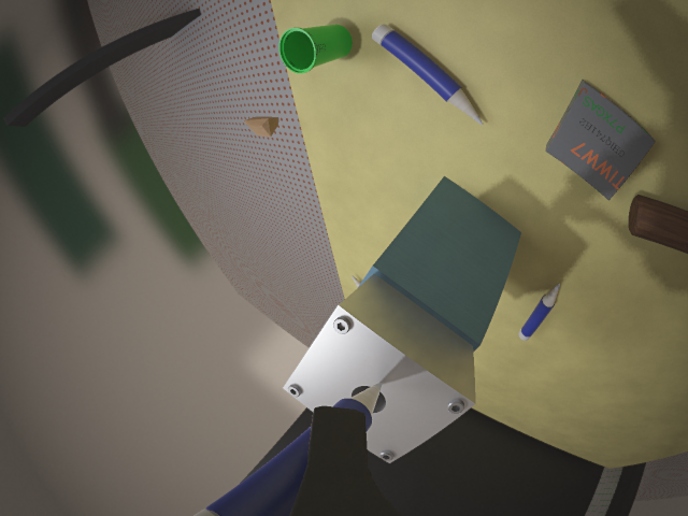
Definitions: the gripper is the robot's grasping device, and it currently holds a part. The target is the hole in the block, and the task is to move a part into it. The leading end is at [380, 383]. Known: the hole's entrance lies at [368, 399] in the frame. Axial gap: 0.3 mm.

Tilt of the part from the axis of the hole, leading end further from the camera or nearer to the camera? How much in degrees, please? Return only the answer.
Further, 5.8 degrees

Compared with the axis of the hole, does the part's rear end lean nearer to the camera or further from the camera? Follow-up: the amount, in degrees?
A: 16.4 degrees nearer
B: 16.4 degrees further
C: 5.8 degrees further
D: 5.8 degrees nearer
D

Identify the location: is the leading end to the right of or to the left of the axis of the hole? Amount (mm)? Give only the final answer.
Right, 1.6 mm

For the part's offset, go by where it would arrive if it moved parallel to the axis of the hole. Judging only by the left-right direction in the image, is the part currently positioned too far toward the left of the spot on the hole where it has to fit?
No

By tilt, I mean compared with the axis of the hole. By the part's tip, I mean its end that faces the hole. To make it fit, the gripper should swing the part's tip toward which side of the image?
Left

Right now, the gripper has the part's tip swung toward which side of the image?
Right

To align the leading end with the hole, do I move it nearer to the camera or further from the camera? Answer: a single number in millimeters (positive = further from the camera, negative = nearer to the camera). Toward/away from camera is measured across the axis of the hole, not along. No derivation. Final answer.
11.5

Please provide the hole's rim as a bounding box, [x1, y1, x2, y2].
[351, 385, 385, 413]

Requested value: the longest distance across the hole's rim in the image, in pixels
36 px

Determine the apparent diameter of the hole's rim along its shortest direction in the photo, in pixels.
25 px

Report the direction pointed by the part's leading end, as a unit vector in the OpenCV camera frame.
[0.47, -0.07, 0.88]

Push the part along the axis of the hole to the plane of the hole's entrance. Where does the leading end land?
[380, 383]

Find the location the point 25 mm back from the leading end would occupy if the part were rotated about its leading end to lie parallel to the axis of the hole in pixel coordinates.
[359, 426]
